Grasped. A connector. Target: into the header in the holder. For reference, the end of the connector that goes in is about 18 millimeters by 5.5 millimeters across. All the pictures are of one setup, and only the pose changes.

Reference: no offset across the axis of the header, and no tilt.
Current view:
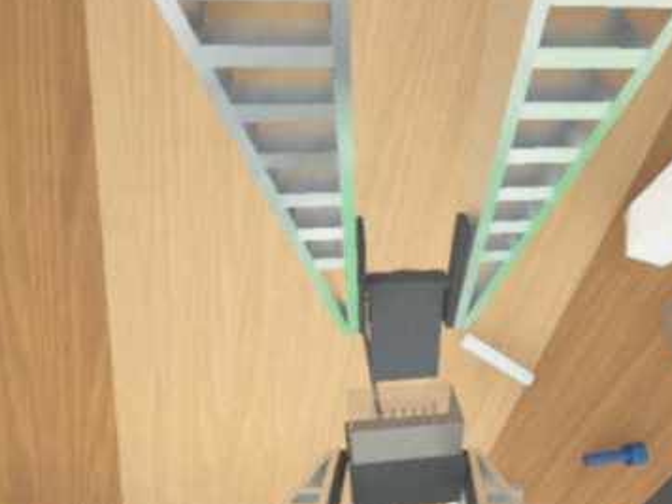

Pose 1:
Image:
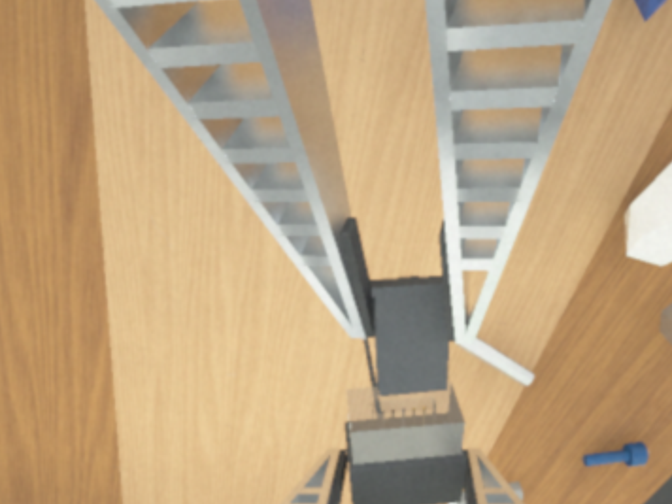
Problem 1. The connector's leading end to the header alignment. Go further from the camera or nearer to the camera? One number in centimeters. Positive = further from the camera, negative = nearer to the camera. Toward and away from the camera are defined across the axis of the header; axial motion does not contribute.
0.68

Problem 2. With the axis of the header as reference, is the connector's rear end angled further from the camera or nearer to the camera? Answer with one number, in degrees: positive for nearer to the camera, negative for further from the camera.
-8

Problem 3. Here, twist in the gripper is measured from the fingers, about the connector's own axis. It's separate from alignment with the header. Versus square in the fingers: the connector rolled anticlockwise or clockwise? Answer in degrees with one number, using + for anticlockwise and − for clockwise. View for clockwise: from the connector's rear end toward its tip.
23

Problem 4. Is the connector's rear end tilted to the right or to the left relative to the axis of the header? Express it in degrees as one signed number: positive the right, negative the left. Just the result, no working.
-1
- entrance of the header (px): (403, 405)

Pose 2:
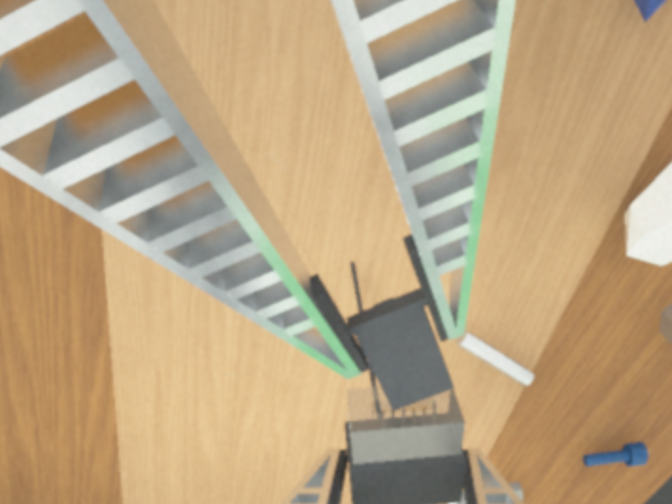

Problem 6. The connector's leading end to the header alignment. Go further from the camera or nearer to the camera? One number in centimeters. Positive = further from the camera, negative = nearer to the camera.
0.22

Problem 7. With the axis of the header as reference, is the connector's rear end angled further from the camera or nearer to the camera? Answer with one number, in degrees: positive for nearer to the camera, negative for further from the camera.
2

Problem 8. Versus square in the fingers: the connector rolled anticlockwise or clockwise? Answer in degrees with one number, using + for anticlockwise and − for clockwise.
0

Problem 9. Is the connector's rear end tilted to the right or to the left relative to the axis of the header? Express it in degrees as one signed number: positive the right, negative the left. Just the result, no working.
-21
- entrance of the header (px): (403, 405)

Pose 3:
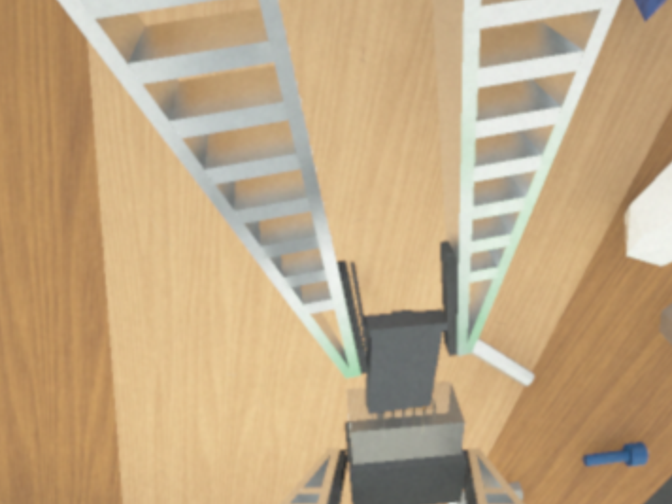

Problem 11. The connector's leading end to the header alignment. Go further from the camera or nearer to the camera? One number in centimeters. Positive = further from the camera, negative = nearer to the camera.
0.23

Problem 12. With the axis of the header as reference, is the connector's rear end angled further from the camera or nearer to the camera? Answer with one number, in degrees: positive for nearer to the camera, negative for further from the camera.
4

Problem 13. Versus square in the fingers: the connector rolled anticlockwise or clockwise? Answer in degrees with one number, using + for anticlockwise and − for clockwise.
4

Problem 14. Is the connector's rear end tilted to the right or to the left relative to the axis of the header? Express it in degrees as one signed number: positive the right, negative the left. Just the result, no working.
4
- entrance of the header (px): (403, 405)
